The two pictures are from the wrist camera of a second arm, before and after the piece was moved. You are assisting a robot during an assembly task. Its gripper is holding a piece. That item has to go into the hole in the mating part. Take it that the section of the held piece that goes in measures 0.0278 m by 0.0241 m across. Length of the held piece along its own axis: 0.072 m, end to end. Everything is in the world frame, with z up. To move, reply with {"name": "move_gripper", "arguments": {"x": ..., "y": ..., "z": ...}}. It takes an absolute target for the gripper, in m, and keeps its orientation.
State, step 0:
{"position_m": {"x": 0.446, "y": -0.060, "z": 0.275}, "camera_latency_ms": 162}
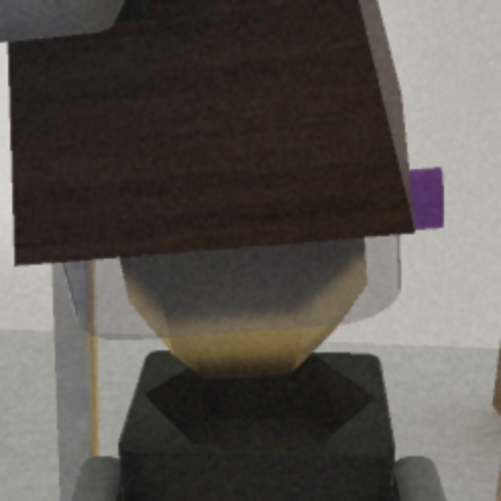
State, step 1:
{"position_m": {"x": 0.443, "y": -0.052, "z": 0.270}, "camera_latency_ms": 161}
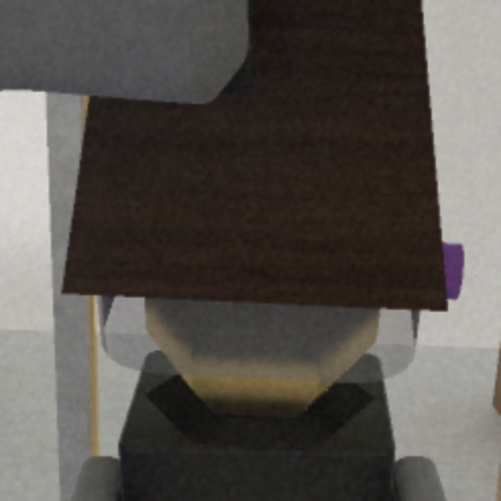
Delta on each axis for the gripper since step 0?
{"x": -0.003, "y": 0.008, "z": -0.005}
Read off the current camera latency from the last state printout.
161 ms
